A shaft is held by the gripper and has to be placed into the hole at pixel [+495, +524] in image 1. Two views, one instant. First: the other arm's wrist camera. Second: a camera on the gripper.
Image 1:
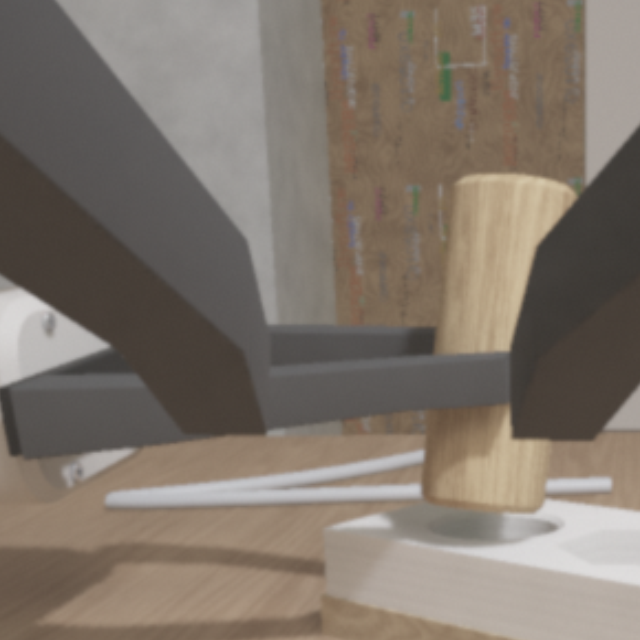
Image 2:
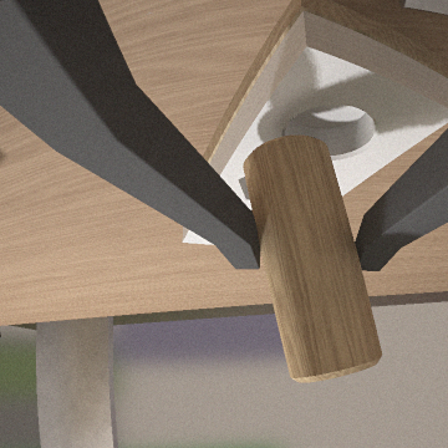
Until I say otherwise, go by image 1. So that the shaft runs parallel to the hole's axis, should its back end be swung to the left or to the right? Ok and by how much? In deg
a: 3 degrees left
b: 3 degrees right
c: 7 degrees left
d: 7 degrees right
c
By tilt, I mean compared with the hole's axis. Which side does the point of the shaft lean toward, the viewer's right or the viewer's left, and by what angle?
The viewer's left, 7°
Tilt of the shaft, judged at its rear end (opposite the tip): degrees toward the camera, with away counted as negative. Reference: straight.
-9°
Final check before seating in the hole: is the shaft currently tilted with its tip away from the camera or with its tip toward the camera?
It is tilted with its tip 9° toward the camera.
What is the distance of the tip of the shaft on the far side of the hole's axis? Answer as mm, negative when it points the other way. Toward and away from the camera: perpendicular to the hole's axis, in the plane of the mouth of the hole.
-16.3
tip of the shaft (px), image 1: [481, 507]
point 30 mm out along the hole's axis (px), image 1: [493, 406]
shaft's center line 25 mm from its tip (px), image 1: [492, 403]
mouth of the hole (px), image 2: [330, 135]
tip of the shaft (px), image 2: [284, 154]
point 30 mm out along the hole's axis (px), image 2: [338, 210]
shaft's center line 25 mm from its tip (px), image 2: [301, 220]
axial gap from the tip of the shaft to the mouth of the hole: 7.8 mm
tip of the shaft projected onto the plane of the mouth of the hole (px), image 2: [284, 137]
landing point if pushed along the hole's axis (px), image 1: [481, 539]
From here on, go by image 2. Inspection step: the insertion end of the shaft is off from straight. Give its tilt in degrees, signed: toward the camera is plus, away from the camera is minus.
6°
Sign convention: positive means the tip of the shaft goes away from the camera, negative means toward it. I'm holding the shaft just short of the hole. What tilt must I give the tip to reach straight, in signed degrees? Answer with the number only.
6
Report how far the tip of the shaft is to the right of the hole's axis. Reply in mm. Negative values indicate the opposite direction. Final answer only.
-16.6
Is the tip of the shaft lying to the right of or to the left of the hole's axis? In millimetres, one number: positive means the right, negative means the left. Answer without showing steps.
-16.6
